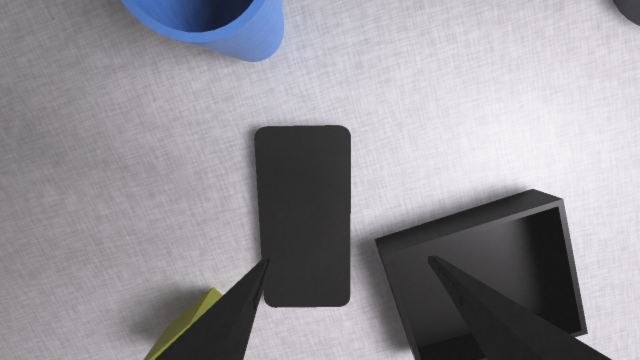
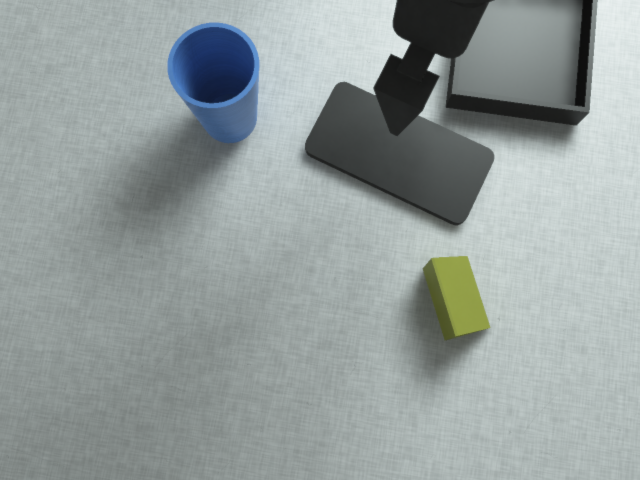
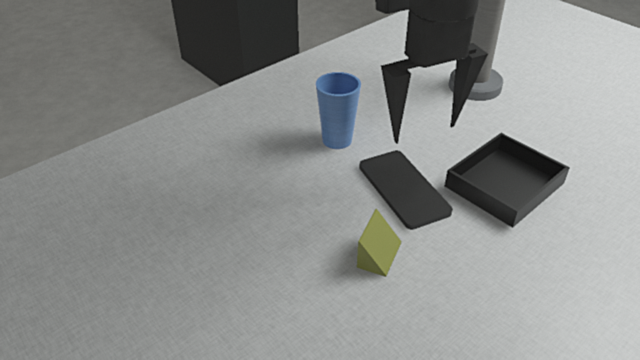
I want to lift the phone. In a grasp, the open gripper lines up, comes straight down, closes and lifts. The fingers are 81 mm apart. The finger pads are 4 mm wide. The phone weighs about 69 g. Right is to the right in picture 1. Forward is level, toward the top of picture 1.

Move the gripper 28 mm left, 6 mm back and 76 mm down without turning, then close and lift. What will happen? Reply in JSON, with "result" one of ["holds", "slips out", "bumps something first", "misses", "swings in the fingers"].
{"result": "holds"}

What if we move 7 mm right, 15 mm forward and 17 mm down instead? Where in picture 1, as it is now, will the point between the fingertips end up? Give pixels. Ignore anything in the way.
(360, 221)

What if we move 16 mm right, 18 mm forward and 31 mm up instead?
(396, 256)

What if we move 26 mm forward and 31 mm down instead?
(345, 195)

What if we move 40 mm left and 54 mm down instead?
(284, 223)
